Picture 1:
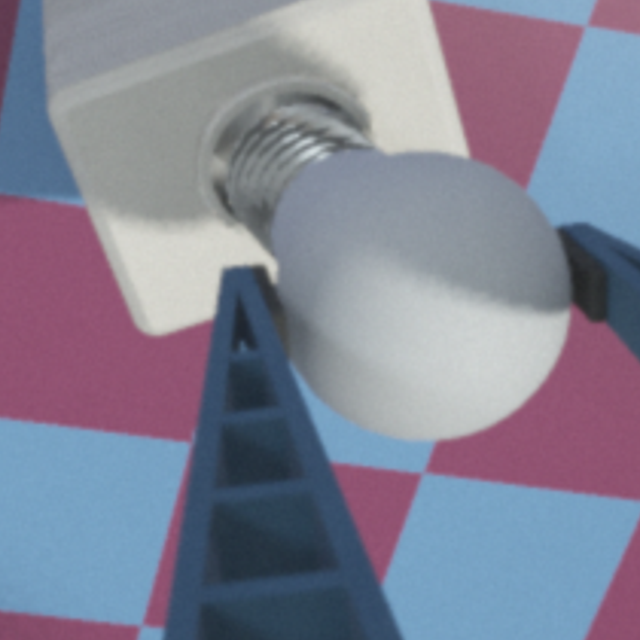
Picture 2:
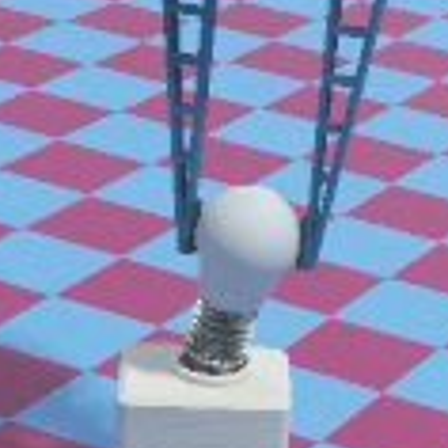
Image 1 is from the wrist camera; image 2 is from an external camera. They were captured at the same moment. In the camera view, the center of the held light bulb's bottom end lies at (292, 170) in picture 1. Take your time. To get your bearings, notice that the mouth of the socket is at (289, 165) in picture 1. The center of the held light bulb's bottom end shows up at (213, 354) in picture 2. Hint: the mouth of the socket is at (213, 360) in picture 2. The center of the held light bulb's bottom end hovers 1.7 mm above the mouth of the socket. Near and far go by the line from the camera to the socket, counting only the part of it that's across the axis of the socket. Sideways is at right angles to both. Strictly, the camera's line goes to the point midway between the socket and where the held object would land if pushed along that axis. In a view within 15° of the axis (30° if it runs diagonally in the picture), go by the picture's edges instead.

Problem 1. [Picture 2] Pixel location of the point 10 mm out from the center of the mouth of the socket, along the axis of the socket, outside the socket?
(215, 326)

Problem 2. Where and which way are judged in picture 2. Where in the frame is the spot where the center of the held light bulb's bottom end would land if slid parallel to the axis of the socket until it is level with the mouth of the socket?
(213, 360)

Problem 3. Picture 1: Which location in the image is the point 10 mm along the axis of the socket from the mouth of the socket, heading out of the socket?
(304, 204)

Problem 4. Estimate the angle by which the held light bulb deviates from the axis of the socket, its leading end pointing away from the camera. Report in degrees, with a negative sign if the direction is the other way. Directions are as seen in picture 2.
-1.3

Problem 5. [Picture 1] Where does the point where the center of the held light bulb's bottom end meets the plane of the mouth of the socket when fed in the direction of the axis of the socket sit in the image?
(289, 163)

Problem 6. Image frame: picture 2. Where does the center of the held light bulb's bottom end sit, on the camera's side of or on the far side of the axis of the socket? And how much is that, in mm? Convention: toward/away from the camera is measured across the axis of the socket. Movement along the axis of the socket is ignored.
0 mm

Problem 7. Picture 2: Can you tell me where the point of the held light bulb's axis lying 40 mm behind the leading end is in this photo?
(253, 219)

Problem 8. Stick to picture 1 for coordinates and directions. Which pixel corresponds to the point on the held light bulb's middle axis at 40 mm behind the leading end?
(443, 318)

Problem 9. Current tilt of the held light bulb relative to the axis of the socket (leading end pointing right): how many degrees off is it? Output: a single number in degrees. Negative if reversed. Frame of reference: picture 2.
-11.9

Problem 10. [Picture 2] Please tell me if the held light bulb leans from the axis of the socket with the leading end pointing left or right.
Left

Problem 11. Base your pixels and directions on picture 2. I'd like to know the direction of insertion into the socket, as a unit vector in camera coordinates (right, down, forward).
[-0.12, 0.92, 0.37]
